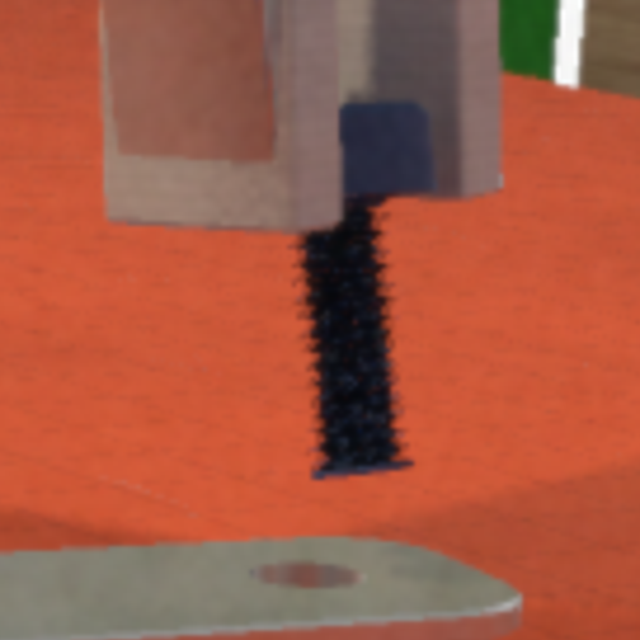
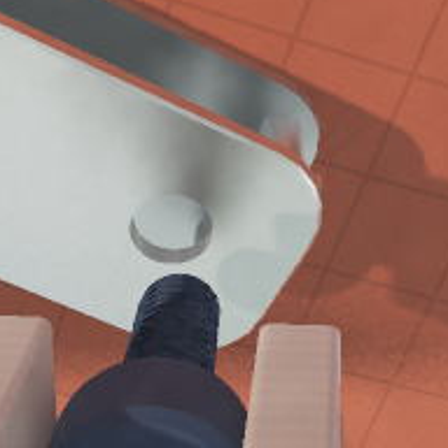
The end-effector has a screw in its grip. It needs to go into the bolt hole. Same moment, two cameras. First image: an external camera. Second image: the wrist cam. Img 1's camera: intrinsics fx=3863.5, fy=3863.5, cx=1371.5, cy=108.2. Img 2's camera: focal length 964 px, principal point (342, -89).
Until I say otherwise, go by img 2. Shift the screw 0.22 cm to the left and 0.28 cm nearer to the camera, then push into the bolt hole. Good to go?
No. Swing the screw's rear end 13° further from the camera, pivoting on its tip. Then make that move, and slide it straight in.
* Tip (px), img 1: (363, 473)
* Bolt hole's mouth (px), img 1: (307, 575)
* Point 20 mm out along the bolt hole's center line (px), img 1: (328, 316)
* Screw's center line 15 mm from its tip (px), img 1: (343, 277)
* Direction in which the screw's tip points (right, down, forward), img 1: [0.11, 0.99, -0.03]
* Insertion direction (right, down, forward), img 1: [-0.10, 0.99, 0.08]
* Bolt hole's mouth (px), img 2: (171, 229)
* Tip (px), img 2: (179, 310)
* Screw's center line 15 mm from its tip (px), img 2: (162, 403)
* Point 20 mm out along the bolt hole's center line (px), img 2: (142, 380)
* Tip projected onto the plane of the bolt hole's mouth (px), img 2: (188, 254)
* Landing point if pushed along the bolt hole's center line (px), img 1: (354, 578)
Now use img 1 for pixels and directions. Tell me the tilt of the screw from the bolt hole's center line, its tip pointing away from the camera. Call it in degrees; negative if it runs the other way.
-9
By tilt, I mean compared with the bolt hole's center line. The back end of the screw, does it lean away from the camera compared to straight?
Yes
